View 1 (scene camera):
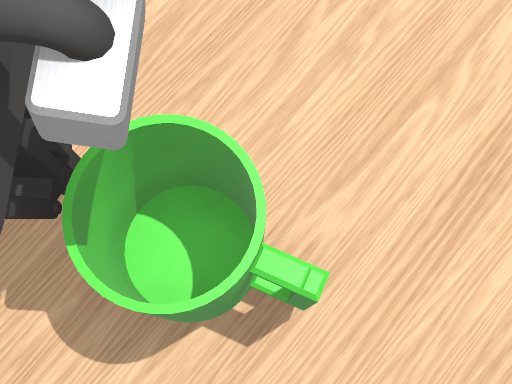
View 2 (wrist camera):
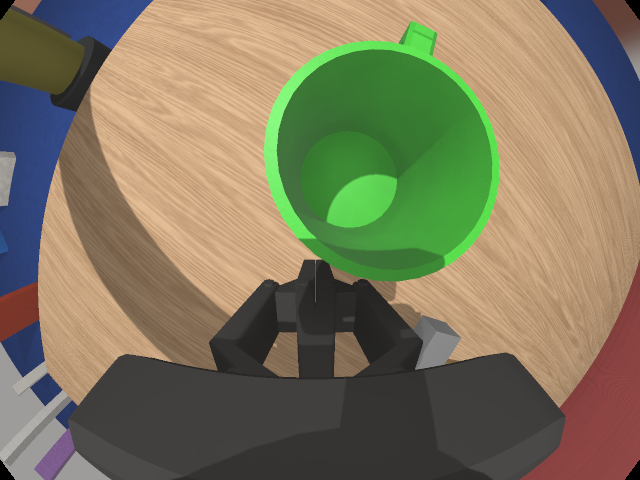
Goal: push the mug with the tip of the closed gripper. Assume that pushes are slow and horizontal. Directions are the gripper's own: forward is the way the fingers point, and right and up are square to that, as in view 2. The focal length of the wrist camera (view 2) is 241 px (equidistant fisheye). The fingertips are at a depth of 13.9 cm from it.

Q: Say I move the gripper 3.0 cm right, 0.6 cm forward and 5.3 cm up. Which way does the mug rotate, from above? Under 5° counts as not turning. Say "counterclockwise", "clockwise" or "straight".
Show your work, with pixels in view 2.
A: The push goes from (315, 276) to (369, 183).
In view 2, it goes mostly up.
The center of mass is at (365, 160). Projected to the push's height, it's at (361, 164).
The push's line passes right of the center of mass.
Pushing up, right of the center of mass, turns it counterclockwise.
Answer: counterclockwise

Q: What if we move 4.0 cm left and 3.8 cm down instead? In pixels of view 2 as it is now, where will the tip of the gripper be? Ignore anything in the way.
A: (256, 327)

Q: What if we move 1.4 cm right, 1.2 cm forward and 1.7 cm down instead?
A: (337, 292)
